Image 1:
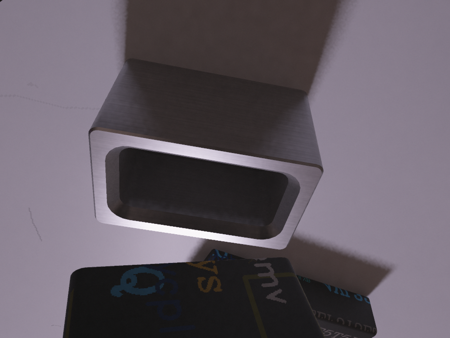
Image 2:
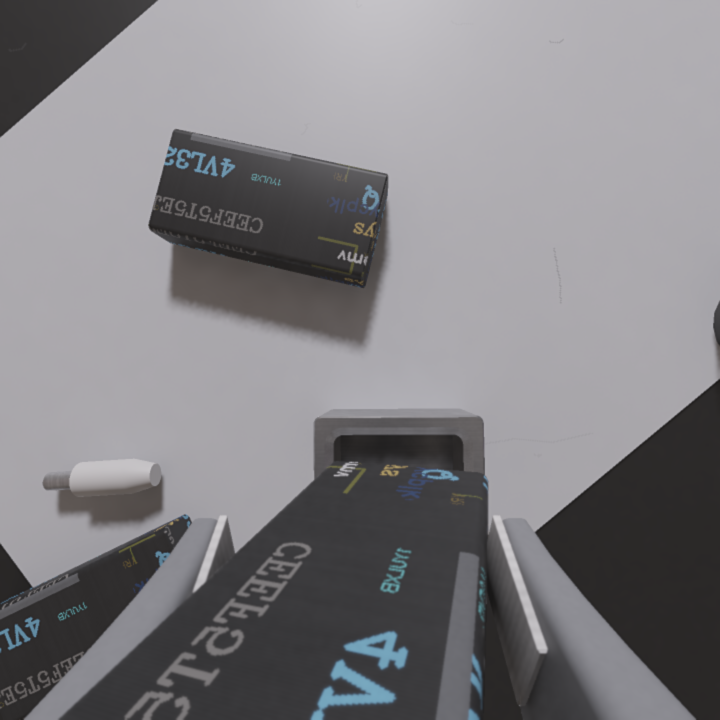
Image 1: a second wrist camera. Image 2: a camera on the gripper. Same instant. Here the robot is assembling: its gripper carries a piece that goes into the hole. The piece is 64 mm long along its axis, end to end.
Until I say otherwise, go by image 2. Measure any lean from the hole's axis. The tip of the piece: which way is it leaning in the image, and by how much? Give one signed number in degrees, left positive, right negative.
-14°
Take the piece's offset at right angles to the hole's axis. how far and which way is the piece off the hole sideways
0.7 mm right
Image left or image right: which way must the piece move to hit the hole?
Image left
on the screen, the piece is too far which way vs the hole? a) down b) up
a
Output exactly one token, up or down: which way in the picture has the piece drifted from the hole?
down
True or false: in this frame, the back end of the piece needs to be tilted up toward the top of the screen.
True
